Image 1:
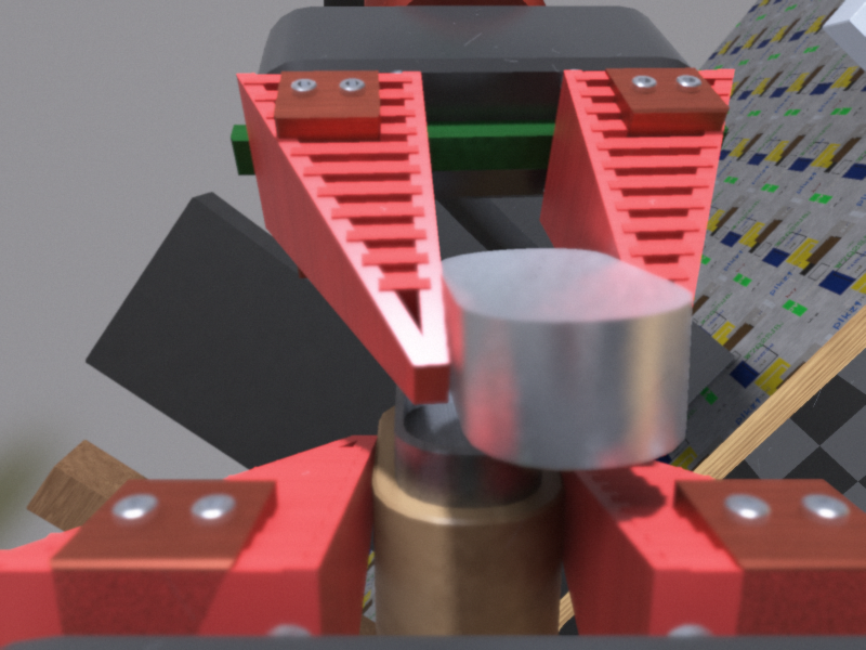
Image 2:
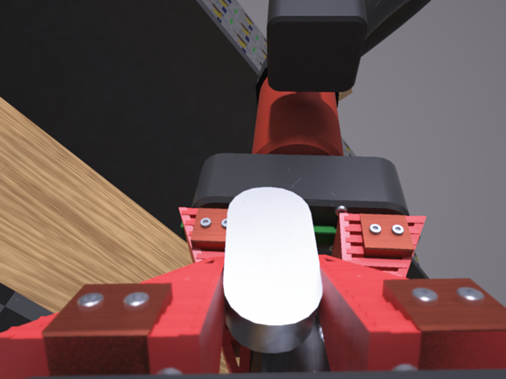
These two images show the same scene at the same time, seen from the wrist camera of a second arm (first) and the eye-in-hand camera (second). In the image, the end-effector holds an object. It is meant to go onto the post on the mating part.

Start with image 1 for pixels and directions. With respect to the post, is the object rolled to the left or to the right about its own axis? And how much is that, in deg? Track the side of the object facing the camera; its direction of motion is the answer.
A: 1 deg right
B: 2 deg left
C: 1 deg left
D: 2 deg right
D
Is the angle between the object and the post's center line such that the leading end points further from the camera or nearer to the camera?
further
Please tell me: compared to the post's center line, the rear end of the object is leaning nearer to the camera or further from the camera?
nearer
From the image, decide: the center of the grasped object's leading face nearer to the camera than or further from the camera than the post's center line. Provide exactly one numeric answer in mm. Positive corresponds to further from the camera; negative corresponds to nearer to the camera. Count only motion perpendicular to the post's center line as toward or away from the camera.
-19.2
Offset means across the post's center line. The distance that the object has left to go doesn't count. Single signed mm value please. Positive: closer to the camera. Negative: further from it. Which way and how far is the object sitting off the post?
19.2
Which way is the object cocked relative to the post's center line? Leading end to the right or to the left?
right
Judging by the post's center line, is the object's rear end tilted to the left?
yes
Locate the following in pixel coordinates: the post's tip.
(462, 399)
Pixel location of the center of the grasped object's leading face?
(544, 388)
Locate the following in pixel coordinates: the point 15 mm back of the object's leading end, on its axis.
(543, 281)
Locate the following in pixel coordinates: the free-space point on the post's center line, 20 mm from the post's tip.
(463, 284)
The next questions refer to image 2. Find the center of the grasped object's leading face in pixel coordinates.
(268, 276)
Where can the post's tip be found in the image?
(301, 354)
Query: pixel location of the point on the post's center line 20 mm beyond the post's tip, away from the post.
(305, 322)
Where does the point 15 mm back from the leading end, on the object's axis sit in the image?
(270, 246)
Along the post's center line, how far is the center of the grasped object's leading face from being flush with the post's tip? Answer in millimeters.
8.7 mm
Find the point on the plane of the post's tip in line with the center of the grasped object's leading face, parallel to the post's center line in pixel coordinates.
(268, 291)
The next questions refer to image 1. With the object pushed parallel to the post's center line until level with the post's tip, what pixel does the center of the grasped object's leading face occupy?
(542, 447)
